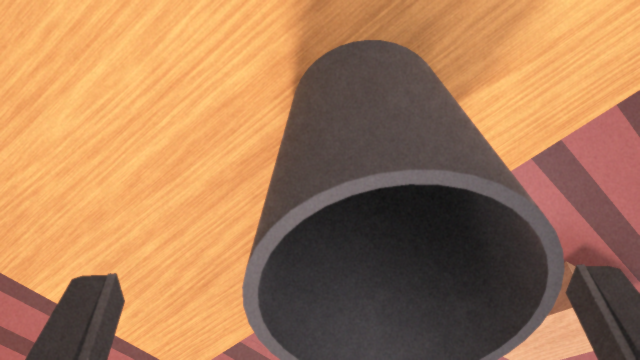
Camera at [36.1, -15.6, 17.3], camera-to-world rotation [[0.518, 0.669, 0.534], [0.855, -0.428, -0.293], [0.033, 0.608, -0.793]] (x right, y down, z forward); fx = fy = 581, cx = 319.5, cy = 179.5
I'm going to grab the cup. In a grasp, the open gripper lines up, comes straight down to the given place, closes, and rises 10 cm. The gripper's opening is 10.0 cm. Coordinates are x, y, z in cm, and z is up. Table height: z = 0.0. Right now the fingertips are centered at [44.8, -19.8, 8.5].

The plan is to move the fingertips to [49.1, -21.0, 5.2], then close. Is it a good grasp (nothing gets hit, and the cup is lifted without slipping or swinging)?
No

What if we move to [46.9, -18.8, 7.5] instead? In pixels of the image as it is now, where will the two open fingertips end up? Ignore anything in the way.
[221, 289] and [618, 282]

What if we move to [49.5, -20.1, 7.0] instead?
[243, 344] and [589, 337]
